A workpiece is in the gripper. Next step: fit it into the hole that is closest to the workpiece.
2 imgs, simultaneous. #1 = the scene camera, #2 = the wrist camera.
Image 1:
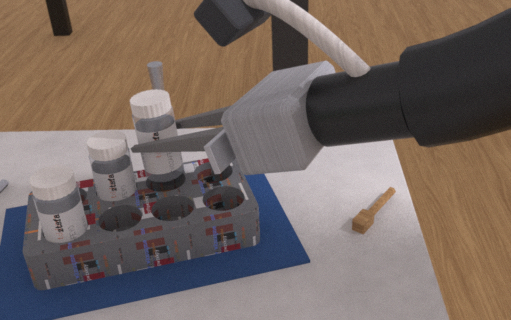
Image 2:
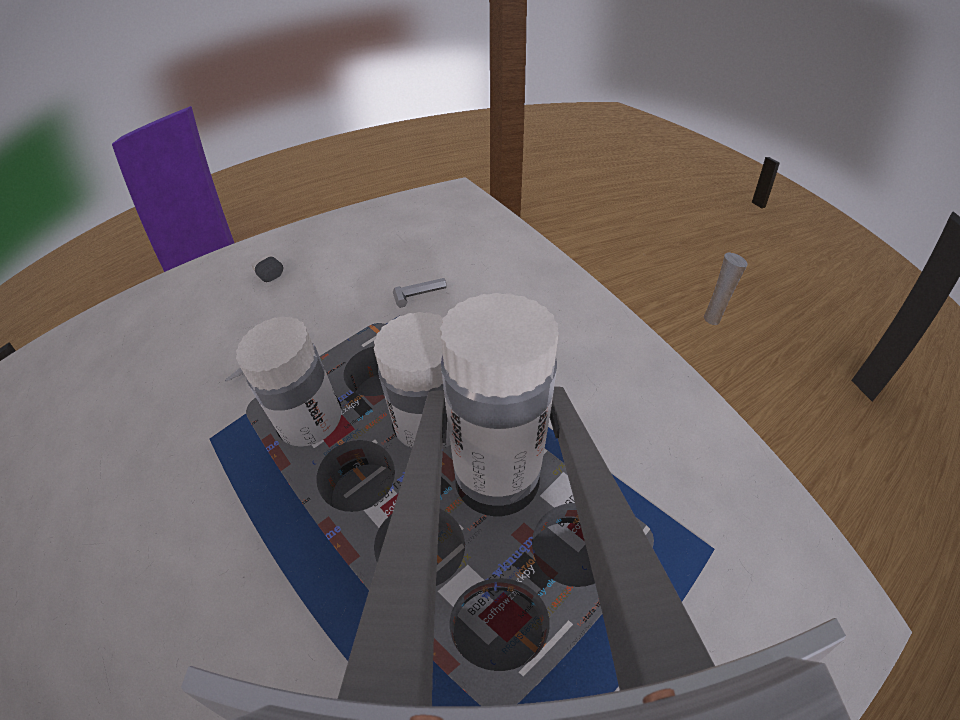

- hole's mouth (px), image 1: (165, 180)
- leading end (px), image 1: (165, 172)
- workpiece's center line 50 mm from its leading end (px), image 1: (155, 126)
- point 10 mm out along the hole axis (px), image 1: (164, 171)
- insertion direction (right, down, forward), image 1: [0.05, 0.85, 0.53]
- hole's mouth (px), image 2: (497, 477)
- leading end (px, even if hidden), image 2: (497, 470)
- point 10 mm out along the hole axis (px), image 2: (497, 466)
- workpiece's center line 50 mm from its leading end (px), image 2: (498, 392)
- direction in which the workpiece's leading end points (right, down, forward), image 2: [0.02, 0.73, 0.68]
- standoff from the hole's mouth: 9.2 mm
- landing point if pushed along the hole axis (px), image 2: (496, 479)
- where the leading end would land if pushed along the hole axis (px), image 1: (166, 180)
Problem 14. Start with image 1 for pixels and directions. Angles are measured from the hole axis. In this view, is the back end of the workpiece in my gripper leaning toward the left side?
Yes
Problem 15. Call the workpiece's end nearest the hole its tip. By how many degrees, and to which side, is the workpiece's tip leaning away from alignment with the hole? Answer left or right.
3 degrees, right
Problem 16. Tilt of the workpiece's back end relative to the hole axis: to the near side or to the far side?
far side
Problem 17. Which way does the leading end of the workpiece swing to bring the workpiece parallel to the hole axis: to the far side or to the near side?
far side
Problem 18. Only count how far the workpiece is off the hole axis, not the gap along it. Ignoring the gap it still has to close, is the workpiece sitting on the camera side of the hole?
Yes
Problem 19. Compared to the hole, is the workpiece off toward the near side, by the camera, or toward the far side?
Toward the near side, 1.0 mm.
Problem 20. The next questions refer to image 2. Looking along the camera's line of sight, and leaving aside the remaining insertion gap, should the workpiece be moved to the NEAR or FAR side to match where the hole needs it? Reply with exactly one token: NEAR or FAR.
FAR
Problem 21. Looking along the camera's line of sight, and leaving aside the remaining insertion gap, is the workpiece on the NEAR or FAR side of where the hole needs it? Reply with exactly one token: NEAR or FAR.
NEAR
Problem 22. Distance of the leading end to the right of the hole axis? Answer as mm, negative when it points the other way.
-0.2
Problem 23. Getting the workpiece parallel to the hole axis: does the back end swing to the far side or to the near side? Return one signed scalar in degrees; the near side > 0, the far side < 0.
4
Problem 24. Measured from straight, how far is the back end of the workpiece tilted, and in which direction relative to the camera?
4°, away from the camera
